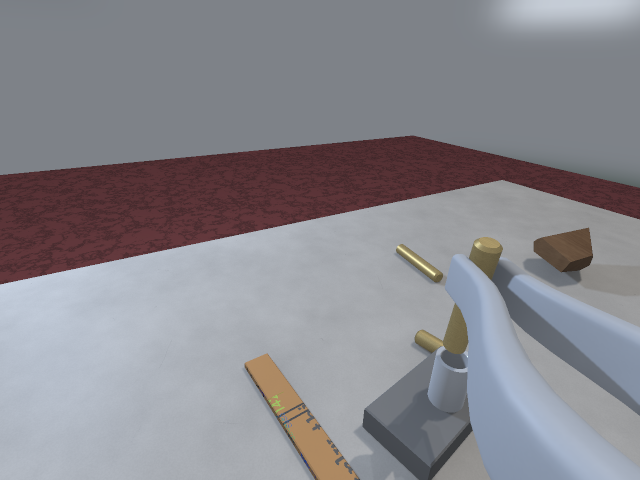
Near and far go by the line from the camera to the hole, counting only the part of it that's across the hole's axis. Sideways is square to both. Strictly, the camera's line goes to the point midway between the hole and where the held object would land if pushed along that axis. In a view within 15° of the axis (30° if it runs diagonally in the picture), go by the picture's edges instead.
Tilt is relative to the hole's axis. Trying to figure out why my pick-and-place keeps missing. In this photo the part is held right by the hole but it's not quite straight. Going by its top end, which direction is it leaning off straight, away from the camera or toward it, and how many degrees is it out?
Toward the camera, 7°
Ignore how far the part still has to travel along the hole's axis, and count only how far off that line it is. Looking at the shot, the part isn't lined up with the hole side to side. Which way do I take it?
Right
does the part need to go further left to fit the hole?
no
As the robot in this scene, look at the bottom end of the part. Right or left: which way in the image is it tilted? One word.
left
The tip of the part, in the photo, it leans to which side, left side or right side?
left
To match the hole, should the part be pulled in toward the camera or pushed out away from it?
Pushed out
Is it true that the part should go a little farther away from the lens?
Yes
